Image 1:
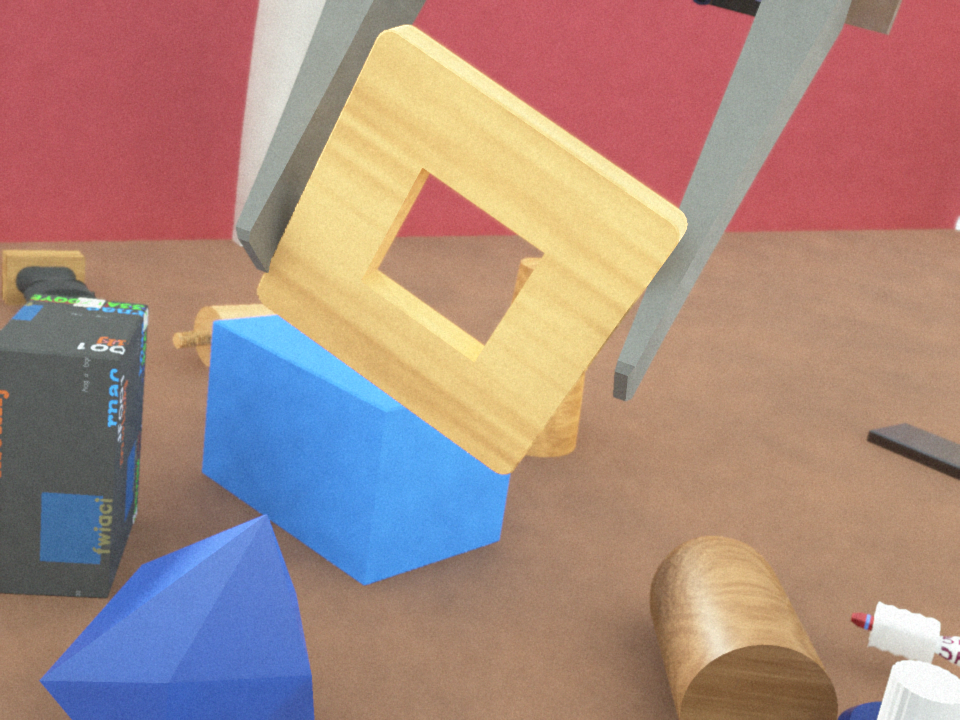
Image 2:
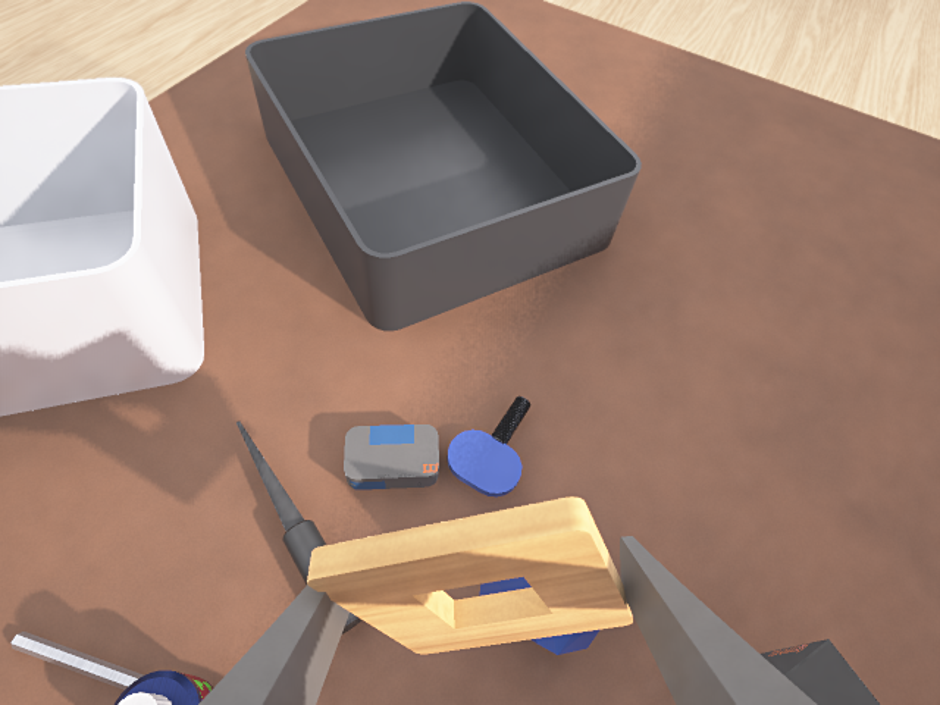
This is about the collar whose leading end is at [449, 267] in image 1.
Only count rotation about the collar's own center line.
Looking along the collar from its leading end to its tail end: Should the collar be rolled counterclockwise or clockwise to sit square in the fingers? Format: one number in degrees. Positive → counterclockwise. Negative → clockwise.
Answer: 17.8
